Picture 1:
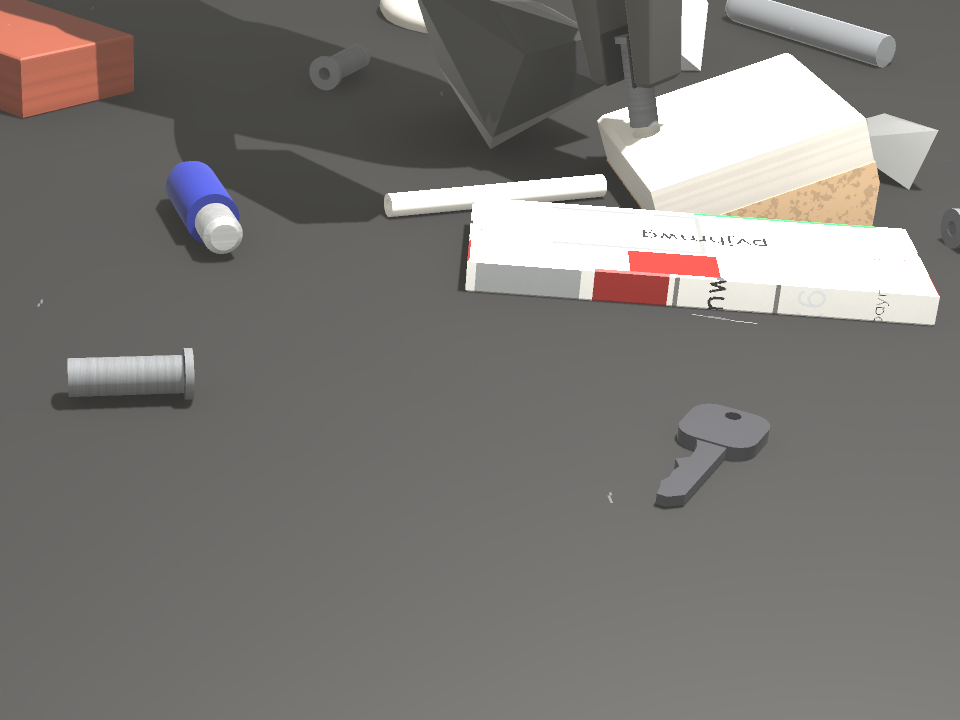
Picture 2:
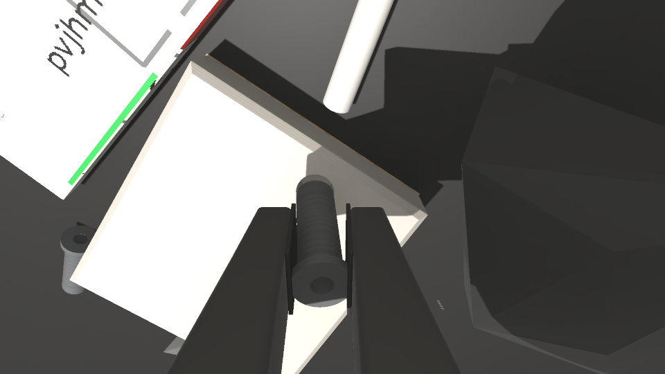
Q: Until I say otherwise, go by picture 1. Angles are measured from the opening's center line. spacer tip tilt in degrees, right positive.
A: -8
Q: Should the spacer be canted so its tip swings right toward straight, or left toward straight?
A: Right
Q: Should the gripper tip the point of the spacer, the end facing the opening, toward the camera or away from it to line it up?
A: Away from it
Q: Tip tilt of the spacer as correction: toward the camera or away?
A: As correction, the tip should be tilted 14° away from the camera.
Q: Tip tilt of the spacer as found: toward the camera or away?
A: As found, the tip is tilted 14° toward the camera.
